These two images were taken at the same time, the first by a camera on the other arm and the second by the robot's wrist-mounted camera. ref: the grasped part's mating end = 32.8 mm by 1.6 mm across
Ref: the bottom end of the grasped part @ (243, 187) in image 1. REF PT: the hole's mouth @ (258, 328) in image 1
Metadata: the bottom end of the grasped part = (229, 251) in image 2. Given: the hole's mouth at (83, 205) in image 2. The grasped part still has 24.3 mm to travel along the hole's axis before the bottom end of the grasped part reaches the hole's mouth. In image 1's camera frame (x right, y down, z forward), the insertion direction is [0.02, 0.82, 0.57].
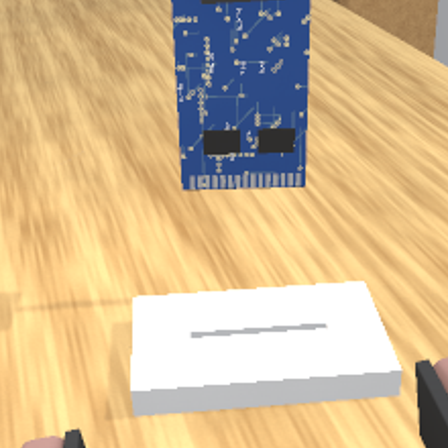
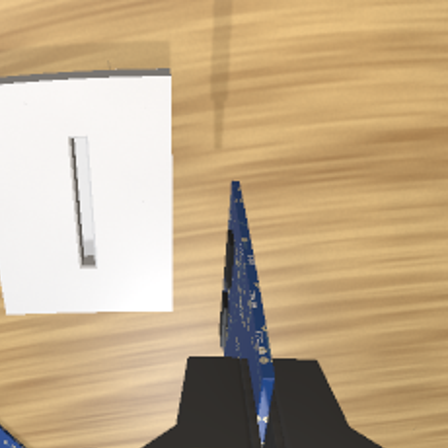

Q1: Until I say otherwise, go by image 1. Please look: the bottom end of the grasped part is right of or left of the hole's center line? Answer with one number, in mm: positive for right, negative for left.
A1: -2.7
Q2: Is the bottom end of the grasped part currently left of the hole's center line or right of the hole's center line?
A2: Left
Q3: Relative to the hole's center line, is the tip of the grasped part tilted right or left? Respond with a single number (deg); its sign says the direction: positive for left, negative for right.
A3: 1.2
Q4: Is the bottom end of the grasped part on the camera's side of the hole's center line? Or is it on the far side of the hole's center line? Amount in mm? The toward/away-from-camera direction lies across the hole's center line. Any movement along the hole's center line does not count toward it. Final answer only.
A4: Far side, 32.7 mm
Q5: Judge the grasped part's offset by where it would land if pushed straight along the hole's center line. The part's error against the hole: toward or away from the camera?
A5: Away
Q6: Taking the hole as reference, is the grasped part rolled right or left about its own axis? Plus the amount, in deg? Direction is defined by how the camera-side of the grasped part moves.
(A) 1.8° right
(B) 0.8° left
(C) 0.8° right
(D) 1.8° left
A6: D
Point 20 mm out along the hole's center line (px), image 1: (256, 256)
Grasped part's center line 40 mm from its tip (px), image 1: (241, 30)
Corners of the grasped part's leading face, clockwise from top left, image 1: (182, 188), (304, 184), (305, 187), (182, 190)
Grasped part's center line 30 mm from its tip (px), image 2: (240, 336)
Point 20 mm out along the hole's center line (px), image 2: (74, 244)
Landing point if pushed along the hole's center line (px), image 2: (221, 203)
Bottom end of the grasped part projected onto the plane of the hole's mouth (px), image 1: (246, 269)
